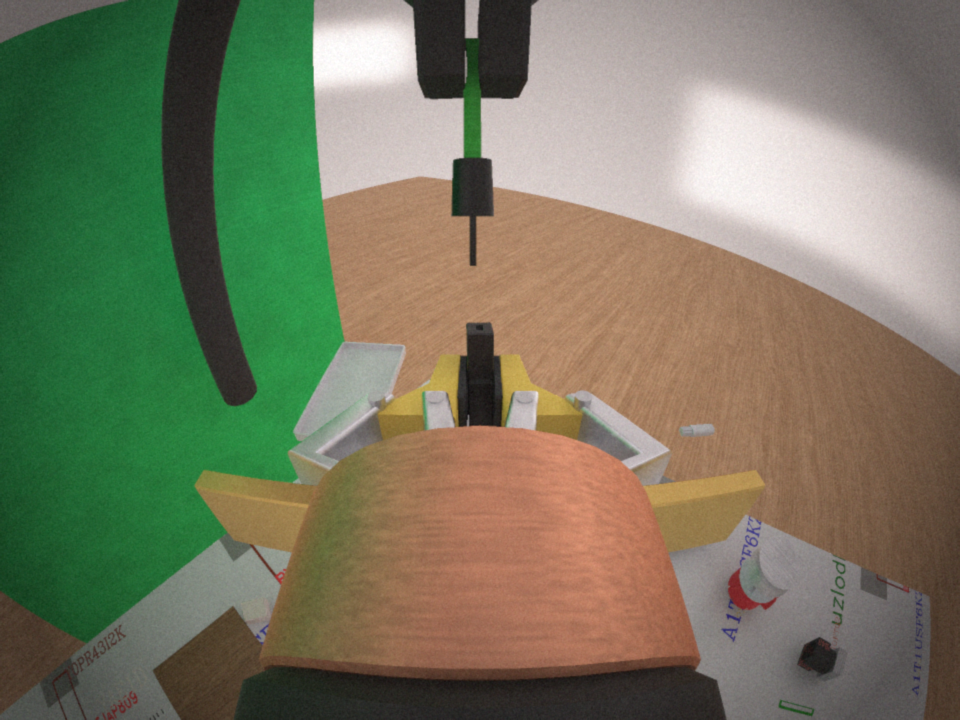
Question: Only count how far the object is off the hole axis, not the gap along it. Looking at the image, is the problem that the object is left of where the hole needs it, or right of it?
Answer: It's left of it.
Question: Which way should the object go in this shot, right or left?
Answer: It should go right.
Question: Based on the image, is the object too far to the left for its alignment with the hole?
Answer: Yes
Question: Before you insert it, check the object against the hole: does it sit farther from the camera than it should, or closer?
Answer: Closer
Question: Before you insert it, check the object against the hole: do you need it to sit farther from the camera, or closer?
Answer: Farther
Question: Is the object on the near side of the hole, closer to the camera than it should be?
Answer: Yes
